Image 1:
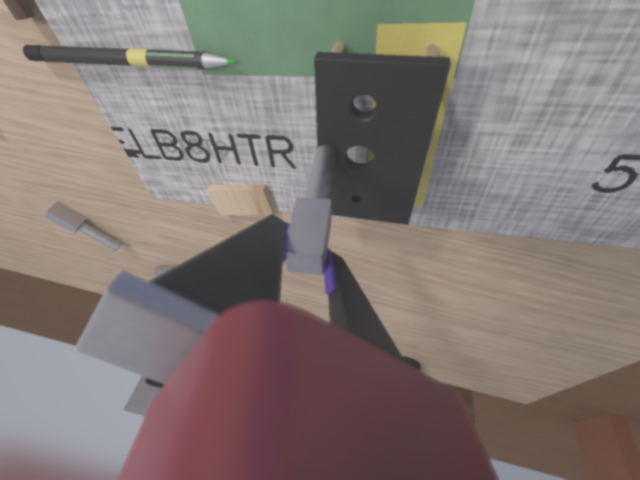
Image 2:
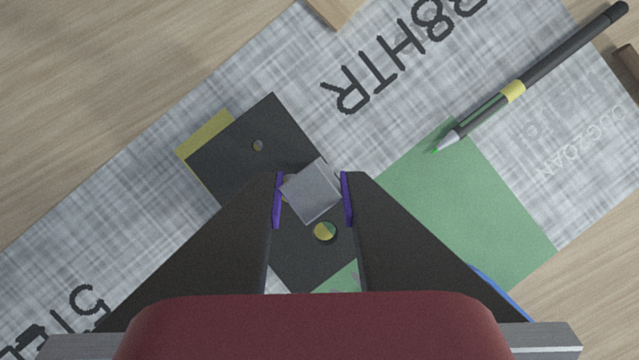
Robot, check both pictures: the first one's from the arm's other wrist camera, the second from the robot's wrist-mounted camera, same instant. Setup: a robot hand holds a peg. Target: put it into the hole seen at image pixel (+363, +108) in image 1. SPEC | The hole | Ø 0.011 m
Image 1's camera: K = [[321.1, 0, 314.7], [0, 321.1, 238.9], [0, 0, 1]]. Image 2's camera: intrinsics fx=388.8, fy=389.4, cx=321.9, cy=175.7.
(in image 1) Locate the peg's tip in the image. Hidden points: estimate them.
(325, 153)
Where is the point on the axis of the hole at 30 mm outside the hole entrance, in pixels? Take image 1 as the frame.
(353, 146)
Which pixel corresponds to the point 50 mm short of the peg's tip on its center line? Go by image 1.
(310, 228)
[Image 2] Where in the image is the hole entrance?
(325, 233)
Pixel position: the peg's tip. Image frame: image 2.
(323, 173)
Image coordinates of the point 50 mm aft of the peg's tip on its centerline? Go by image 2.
(314, 186)
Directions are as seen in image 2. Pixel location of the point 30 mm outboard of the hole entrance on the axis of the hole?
(327, 250)
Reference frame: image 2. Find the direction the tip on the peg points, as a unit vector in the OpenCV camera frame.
[0.06, -0.10, 0.99]
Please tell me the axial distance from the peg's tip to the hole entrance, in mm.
1.6 mm
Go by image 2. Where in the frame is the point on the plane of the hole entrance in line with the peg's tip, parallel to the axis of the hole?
(323, 173)
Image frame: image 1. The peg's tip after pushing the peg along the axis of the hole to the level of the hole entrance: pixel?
(326, 151)
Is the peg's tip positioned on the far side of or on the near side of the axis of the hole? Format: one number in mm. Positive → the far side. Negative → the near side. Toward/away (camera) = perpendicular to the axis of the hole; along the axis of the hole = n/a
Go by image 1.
+27.2
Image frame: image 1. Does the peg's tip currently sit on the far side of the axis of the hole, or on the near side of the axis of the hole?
far side
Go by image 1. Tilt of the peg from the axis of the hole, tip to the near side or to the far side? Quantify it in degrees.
near side, 2°
